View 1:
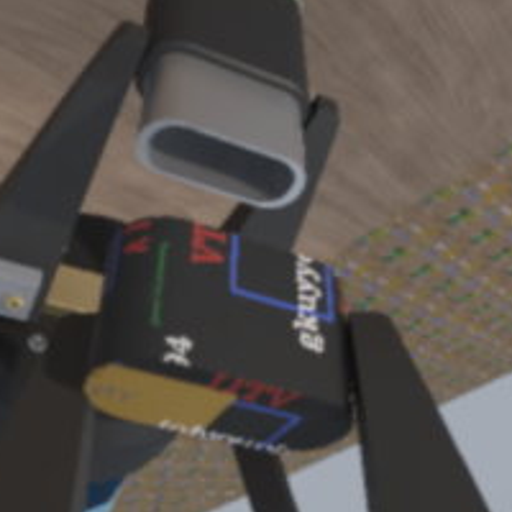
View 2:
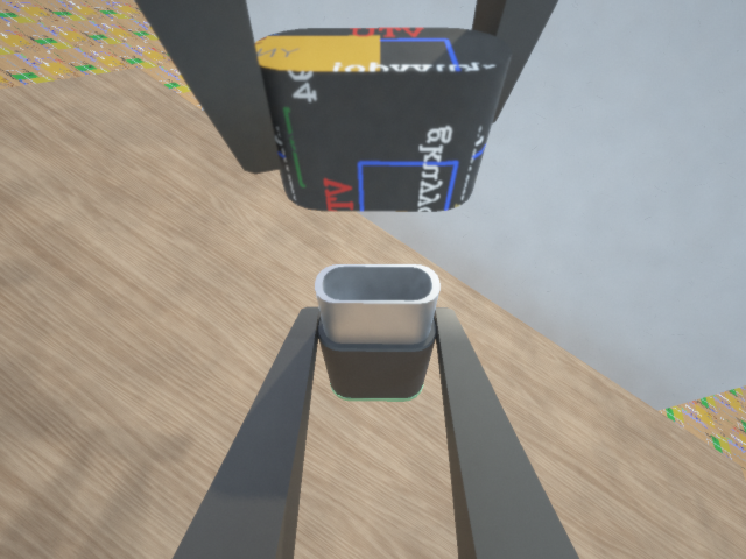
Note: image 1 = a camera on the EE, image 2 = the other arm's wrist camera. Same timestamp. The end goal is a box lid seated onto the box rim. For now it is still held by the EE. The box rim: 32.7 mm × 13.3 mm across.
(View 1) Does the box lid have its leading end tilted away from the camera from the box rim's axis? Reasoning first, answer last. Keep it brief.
If it were straight, the box lid would be seen about 51° from end-on
It's seen about 53° from end-on
Its back end leans 53 - 51 = 2° away from the camera, so its leading end points towards the camera
Answer: No
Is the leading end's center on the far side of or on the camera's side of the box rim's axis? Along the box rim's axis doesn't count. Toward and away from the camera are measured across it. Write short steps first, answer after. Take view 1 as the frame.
View 1: leading end at (227, 272), box rim at (221, 166)
View 2: leading end at (378, 183), box rim at (377, 282)
Let g be the gap along the axis, d the offset away from view 1's camera, and s the offset to the right in view 1
s ≈ 1.4 mm
In view 1 it looks 16.4 mm out along the axis: 0.67 g + 0.74 d - 0.01 s = 16.4
In view 2 it looks 20.3 mm out along the axis: 0.65 g - 0.7 d + 0.3 s = 20.3
Solving: g = 27.6 mm, d = -2.8 mm
Answer: Camera's side
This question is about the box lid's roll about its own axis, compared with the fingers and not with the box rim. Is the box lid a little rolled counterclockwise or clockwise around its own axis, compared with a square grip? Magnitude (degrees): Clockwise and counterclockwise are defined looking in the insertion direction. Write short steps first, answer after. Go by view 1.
Across its leading end, its midline runs from (112, 237) to (332, 303)
Square in the fingers, that would run from (107, 269) to (349, 275)
So it's rolled about 24° clockwise
Answer: 24° clockwise
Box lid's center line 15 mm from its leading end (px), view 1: (224, 356)
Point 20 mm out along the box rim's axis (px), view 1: (219, 247)
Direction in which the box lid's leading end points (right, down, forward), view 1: [0.05, -0.79, 0.62]
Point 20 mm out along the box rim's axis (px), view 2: (377, 222)
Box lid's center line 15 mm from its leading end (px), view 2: (378, 106)
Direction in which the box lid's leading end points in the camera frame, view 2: [0.01, 0.62, 0.79]
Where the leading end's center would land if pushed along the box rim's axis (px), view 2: (377, 273)
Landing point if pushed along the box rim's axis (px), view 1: (229, 154)
